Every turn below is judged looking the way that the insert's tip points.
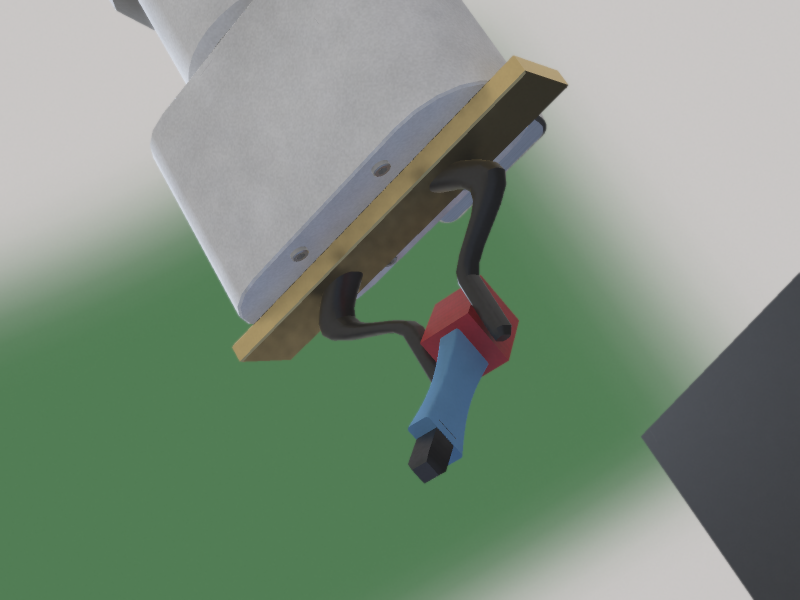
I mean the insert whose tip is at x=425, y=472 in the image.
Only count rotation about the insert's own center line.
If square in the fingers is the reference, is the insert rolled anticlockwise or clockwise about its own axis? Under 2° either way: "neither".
Anticlockwise

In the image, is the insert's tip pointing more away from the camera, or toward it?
Toward
